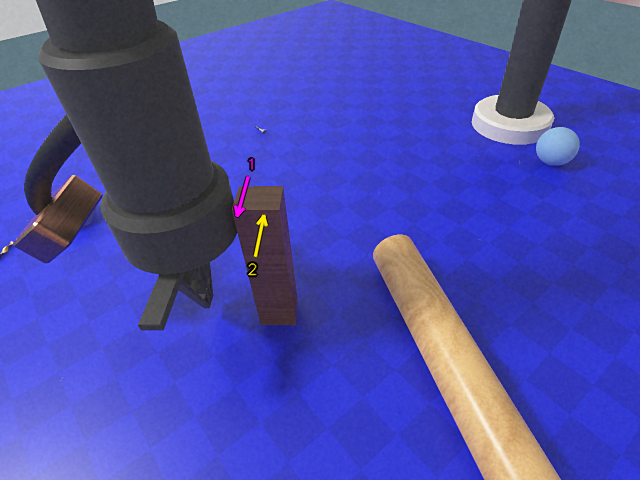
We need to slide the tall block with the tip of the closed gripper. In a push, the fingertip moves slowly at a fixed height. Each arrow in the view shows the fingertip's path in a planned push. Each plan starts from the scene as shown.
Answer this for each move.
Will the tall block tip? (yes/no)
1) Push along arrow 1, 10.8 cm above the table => yes
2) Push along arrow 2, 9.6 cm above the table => yes
